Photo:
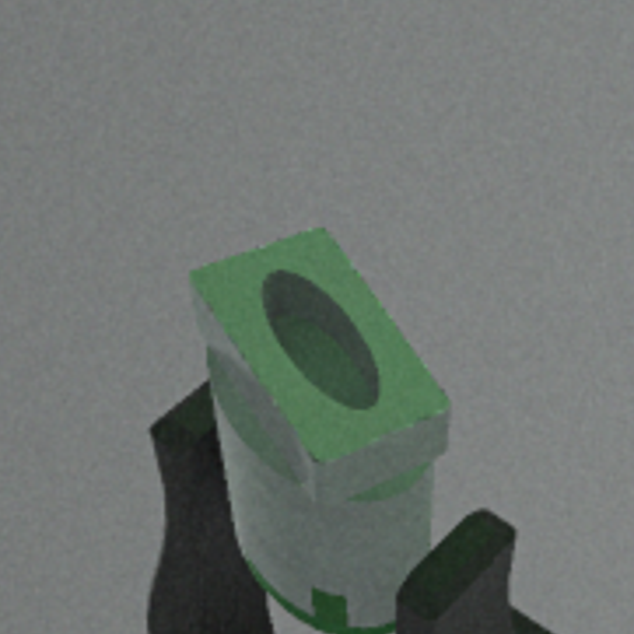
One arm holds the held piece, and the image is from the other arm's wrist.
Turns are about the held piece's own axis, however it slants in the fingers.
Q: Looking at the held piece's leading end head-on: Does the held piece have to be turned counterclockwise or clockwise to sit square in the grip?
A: counterclockwise
